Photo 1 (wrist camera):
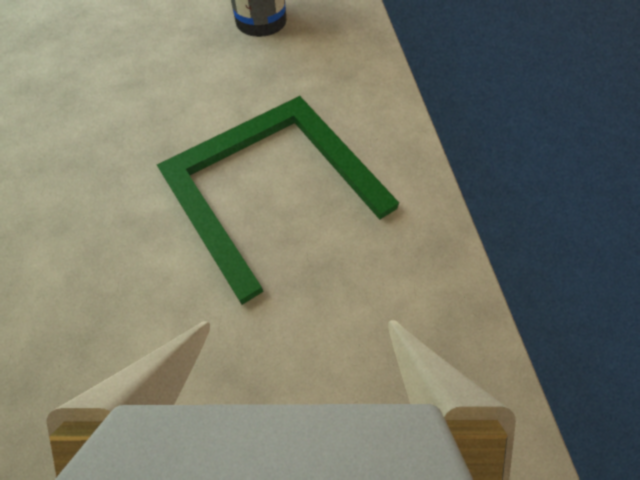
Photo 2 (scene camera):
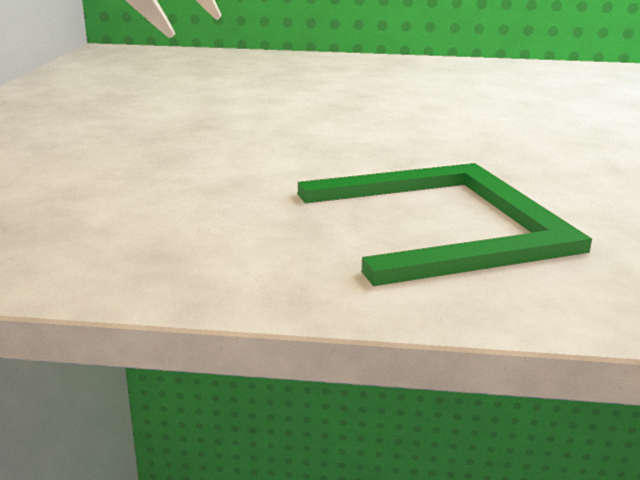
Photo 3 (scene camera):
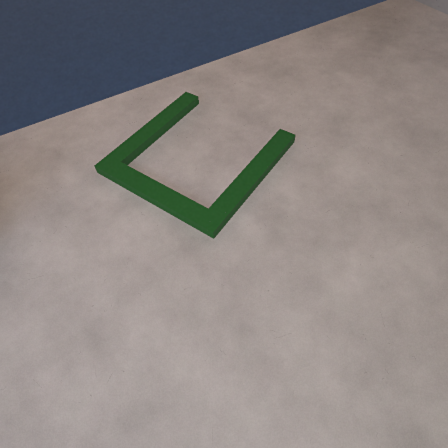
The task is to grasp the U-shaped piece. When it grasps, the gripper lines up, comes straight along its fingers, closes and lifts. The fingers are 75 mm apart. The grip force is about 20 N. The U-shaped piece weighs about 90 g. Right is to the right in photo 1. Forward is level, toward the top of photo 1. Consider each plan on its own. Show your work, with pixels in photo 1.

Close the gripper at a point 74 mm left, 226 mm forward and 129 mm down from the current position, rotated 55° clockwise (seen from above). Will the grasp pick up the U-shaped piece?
Open fingertips: (218, 113) and (256, 160)
Their height above the table: 9 mm
Way in: clear.
The fingers overlap it by 4 mm from their tips.
Width at the pads: 19 mm
Once gripped, the pads press on it head-on.
Weight: about 90 g
Center of mass: (264, 172)
The pads can hold that.
Answer: Yes.

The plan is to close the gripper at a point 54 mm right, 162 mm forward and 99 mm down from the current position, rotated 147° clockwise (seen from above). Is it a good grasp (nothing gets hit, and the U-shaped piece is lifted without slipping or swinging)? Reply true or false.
Open fingertips: (338, 187) and (409, 148)
Their height above the table: 39 mm
Way in: clear.
Between the pads: nothing. They close 35 mm short of it.
Answer: false

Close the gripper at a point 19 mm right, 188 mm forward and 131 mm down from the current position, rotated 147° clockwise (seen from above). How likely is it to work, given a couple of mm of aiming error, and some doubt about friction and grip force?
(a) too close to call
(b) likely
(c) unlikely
Open fingertips: (298, 185) and (364, 150)
Their height above the table: 7 mm
Way in: clear.
The fingers overlap it by 7 mm from their tips.
Width at the pads: 20 mm
Once gripped, the pads press on it head-on.
Weight: about 90 g
Center of mass: (264, 172)
The pads can hold that.
Answer: b

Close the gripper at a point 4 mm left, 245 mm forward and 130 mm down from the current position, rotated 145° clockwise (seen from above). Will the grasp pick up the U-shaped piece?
Open fingertips: (277, 137) and (338, 105)
Their height above the table: 8 mm
Way in: clear.
The fingers overlap it by 5 mm from their tips.
Width at the pads: 19 mm
Once gripped, the pads press on it head-on.
Weight: about 90 g
Center of mass: (264, 172)
The pads can hold that.
Answer: Yes.
